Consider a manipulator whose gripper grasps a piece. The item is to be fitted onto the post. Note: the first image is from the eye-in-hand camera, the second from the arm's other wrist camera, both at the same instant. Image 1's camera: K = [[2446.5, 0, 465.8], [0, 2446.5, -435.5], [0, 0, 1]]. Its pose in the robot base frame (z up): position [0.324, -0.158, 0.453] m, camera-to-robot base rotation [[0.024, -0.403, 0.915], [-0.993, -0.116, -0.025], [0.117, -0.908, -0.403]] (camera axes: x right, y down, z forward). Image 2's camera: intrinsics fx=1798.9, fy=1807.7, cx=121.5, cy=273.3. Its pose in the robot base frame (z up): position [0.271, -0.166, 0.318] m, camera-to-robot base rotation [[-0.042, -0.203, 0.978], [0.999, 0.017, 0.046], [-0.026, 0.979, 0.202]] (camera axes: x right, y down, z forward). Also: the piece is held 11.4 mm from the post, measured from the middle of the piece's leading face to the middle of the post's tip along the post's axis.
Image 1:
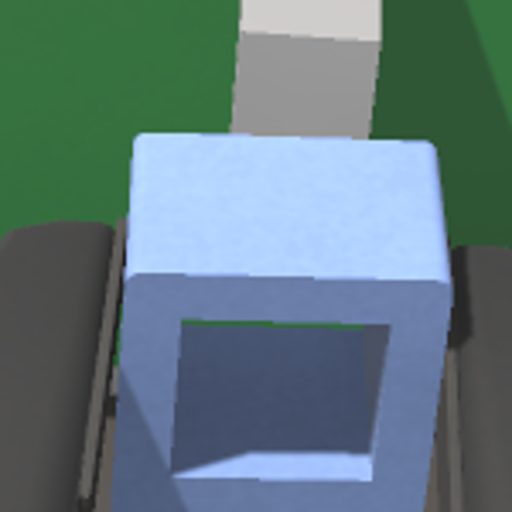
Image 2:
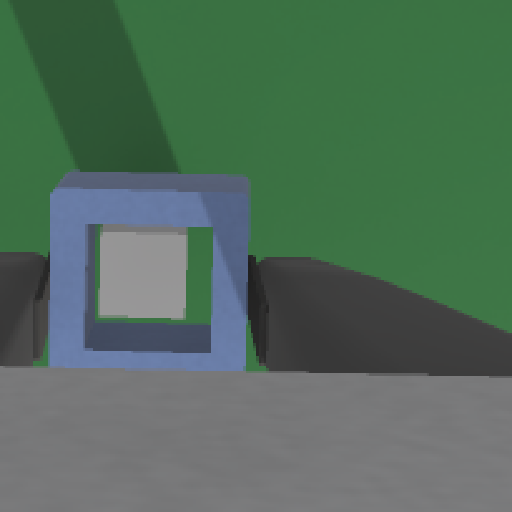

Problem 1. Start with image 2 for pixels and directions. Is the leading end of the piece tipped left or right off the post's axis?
Right
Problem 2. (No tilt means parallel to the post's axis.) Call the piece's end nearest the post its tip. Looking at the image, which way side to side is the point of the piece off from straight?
Right
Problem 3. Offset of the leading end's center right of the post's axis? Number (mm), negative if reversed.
1
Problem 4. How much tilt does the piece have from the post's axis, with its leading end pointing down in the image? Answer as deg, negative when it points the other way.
1
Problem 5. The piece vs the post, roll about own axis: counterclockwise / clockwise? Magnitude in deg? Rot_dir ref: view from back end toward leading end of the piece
Counterclockwise, 1°
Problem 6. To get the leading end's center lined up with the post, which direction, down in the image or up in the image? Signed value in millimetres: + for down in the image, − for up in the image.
3
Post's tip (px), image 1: [304, 94]
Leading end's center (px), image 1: [276, 253]
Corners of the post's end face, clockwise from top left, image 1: [240, 31], [380, 41], [366, 155], [229, 145]
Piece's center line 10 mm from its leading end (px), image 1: [278, 371]
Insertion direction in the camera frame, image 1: [-0.04, -0.41, 0.91]
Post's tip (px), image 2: [143, 275]
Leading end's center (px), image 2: [154, 264]
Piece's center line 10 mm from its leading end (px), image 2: [149, 284]
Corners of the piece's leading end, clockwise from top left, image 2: [63, 170], [250, 174], [244, 357], [62, 352]
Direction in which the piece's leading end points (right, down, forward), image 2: [0.07, -0.19, 0.98]
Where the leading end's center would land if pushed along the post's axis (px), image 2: [155, 242]
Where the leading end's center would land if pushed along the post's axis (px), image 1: [281, 136]
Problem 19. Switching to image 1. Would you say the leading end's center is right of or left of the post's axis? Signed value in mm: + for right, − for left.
-1
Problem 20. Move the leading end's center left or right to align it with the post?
Right
